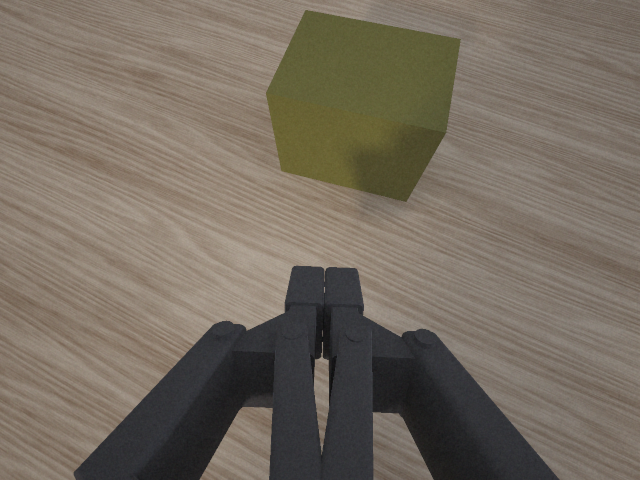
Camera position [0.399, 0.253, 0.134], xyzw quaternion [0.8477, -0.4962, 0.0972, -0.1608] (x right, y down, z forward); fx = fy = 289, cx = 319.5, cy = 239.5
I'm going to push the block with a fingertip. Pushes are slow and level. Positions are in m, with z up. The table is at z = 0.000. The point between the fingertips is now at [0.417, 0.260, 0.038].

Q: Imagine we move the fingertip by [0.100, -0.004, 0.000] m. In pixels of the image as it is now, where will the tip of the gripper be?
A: [442, 100]

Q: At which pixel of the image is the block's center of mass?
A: [359, 113]

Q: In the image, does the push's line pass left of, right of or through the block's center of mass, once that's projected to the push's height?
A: Right of it

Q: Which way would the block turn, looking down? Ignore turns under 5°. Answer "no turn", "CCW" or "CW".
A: CCW

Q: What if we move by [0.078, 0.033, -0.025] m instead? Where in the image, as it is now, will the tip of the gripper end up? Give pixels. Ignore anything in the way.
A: [339, 142]

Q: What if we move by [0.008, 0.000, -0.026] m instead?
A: [332, 288]

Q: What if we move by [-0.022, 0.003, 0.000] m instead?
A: [281, 352]
